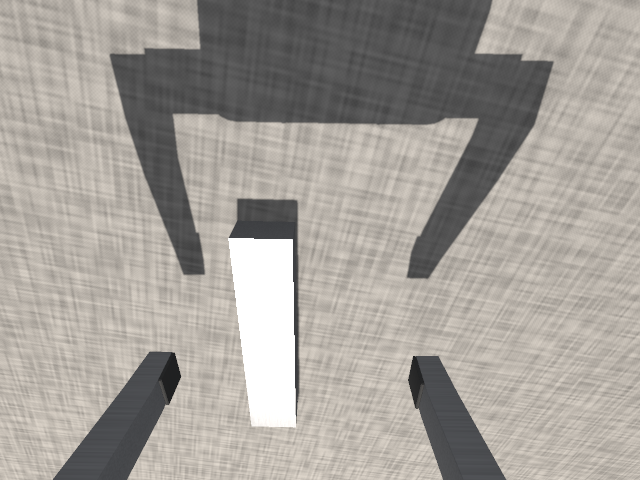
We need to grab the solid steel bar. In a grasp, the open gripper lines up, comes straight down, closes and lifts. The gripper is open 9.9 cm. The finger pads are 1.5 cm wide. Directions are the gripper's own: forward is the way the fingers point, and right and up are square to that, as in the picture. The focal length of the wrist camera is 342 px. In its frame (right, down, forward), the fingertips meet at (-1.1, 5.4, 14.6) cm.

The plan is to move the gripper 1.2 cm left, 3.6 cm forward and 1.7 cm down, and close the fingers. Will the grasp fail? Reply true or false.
false

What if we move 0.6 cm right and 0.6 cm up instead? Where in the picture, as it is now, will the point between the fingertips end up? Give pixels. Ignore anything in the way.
(308, 356)

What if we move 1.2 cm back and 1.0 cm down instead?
(292, 406)

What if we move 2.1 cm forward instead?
(297, 330)
